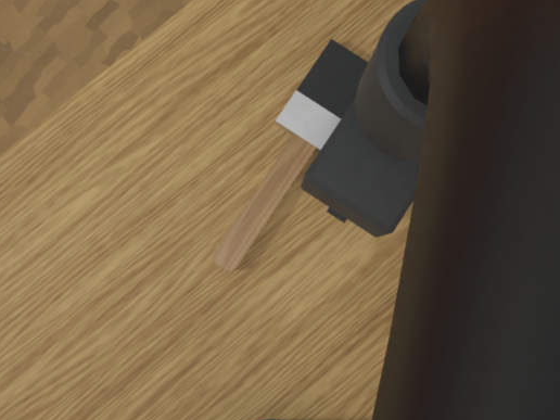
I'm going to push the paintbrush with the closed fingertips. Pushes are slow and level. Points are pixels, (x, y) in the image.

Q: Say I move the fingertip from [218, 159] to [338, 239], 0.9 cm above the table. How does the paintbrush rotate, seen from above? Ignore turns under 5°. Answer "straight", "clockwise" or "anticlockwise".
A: anticlockwise
